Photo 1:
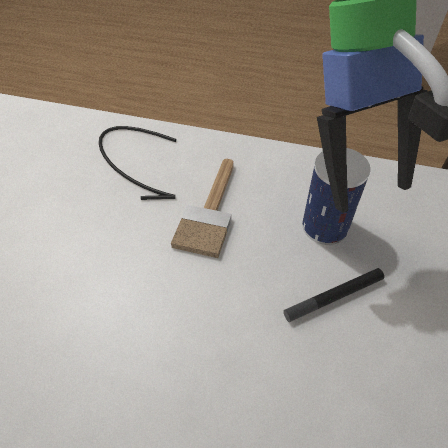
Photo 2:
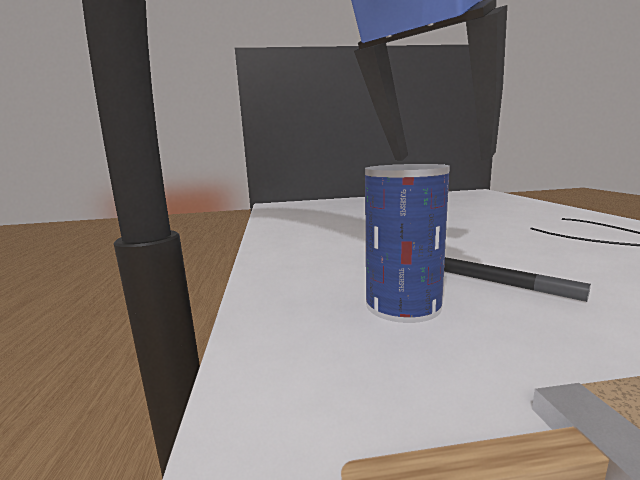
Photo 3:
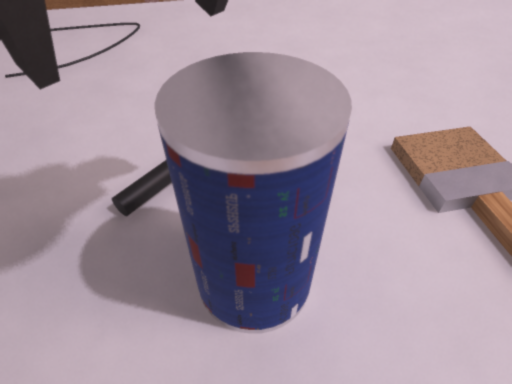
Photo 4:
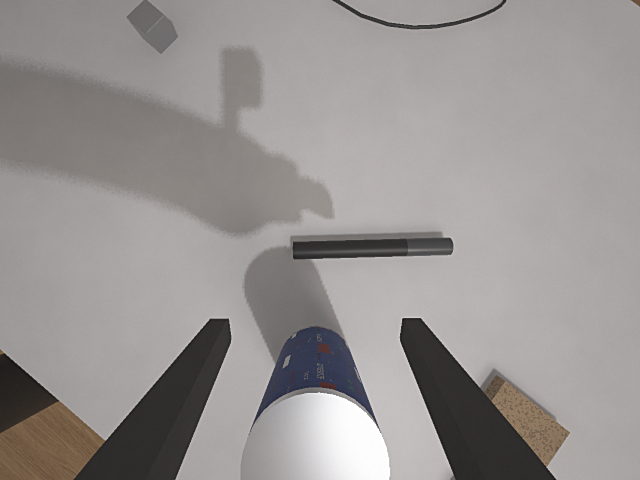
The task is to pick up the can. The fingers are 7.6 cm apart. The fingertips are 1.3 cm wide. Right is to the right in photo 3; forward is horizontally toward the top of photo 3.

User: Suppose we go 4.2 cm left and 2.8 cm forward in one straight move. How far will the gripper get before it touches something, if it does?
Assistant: All the way
